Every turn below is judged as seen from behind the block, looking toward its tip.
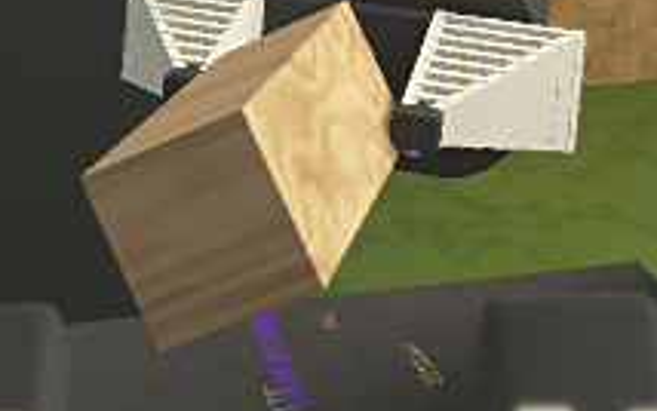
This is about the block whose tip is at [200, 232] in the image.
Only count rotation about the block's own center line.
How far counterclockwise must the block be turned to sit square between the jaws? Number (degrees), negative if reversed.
31
